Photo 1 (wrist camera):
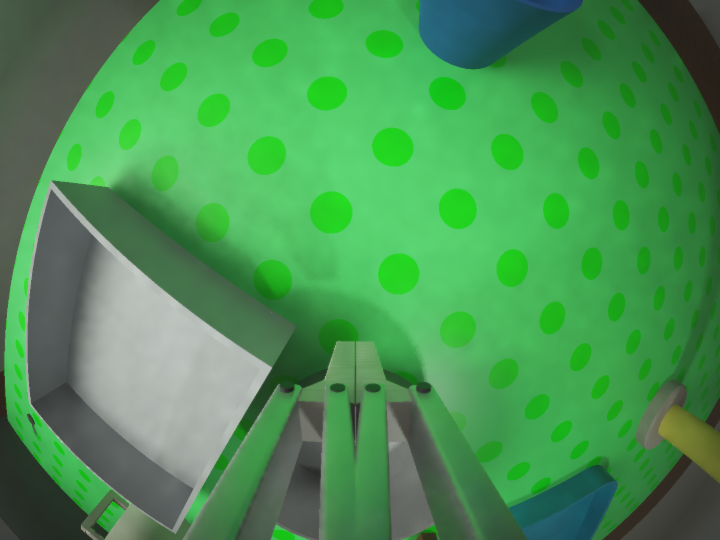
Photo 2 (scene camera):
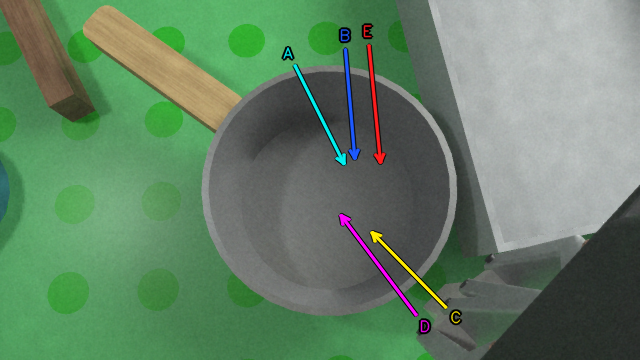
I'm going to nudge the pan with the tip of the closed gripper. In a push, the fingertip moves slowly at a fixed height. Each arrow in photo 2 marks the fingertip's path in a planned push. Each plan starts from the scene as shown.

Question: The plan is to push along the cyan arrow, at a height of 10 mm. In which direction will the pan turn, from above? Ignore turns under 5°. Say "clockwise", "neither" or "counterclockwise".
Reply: clockwise

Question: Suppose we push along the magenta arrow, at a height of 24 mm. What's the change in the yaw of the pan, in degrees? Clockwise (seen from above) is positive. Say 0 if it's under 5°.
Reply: 0

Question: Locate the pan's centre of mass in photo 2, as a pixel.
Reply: [318, 189]
